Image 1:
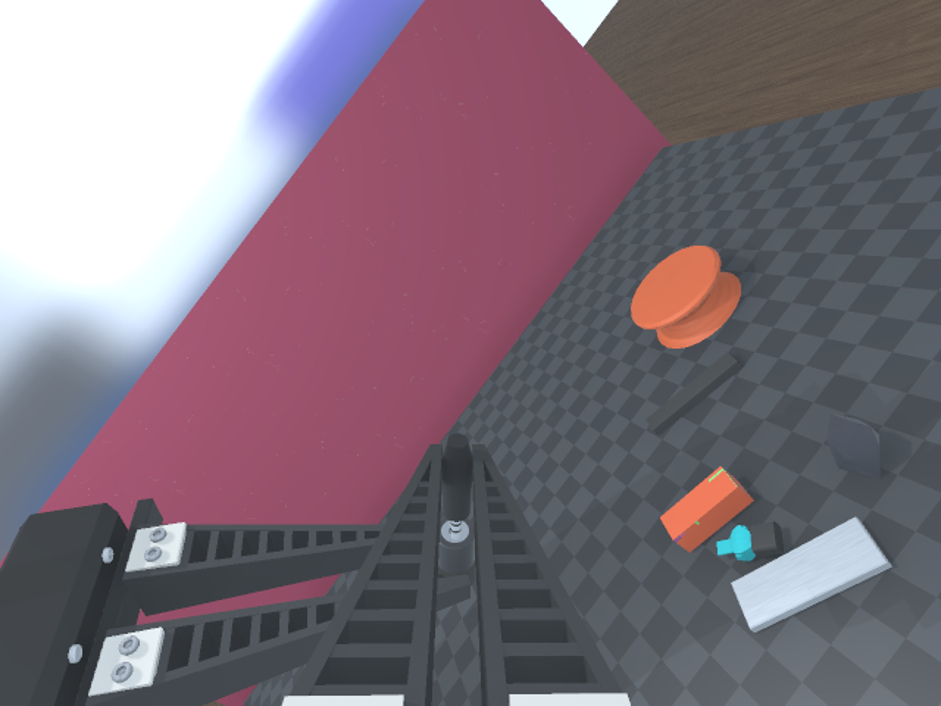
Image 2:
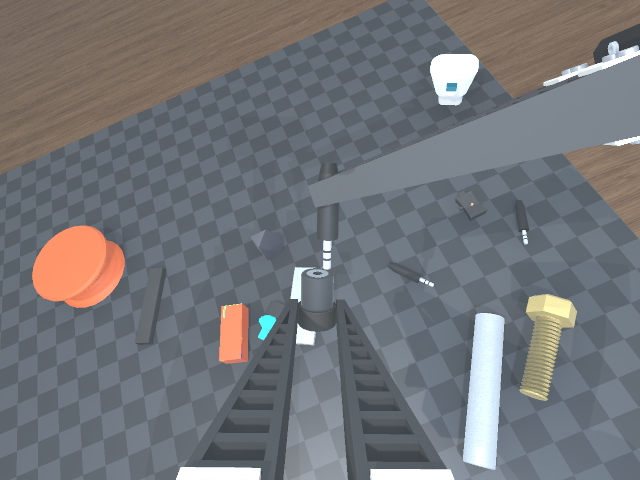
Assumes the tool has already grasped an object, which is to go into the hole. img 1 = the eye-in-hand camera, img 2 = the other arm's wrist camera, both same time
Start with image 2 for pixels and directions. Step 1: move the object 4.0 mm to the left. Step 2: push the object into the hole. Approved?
Yes. It's already straight, so go ahead.
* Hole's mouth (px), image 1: (455, 530)
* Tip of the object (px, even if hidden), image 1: (455, 536)
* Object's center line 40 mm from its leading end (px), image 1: (457, 454)
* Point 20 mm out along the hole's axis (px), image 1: (455, 492)
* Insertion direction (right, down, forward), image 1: [-0.01, 0.80, 0.60]
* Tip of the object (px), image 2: (326, 268)
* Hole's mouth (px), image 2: (317, 273)
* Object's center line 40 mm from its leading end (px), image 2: (328, 176)
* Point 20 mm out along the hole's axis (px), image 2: (318, 229)
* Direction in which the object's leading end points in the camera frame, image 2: [-0.02, 0.96, 0.27]
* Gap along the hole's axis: 2.3 mm
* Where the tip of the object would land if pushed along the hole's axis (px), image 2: (326, 273)
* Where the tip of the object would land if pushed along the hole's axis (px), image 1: (455, 540)

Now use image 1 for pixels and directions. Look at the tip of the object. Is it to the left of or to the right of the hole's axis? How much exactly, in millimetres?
Right, 0.2 mm
